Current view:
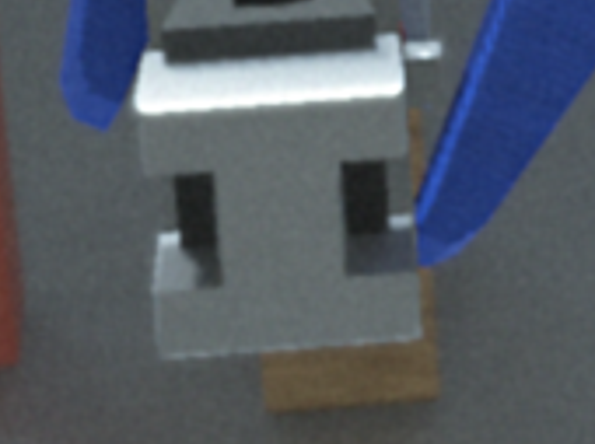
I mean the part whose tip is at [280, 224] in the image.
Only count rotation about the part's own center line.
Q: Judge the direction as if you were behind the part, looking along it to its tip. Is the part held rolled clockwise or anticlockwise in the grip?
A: Clockwise
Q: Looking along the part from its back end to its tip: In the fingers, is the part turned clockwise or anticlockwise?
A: Clockwise
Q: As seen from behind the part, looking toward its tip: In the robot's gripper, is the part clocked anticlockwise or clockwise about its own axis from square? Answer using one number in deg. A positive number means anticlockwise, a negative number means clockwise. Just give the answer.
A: -28.1
